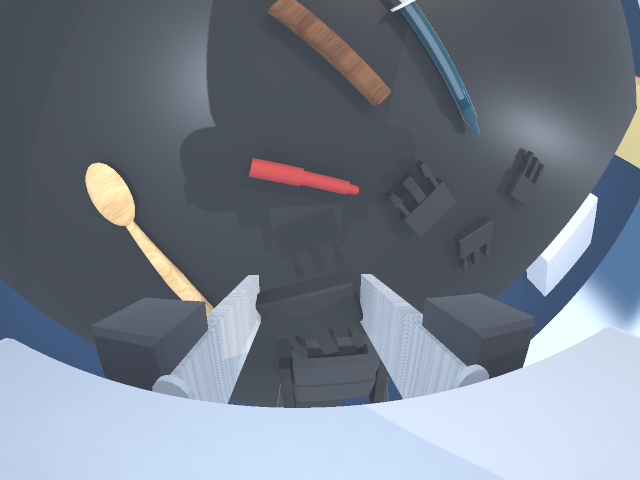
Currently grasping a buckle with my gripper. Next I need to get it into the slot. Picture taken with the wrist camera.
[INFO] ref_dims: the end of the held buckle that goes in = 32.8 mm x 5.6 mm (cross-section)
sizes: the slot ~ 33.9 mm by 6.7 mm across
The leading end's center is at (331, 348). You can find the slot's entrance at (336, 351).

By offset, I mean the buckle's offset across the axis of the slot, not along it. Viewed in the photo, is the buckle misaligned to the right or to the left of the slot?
Left
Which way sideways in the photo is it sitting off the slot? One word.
left
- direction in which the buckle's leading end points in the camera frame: [0.30, 0.78, 0.55]
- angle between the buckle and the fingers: 62°
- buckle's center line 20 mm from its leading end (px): (319, 324)
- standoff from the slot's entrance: 13.1 mm
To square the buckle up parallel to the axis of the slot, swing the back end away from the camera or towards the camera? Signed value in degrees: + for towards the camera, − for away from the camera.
-4
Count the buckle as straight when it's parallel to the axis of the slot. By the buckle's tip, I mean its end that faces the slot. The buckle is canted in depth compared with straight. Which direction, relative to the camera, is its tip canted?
Away from the camera
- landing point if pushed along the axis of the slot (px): (330, 362)
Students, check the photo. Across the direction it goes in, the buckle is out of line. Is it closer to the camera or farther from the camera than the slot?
Closer
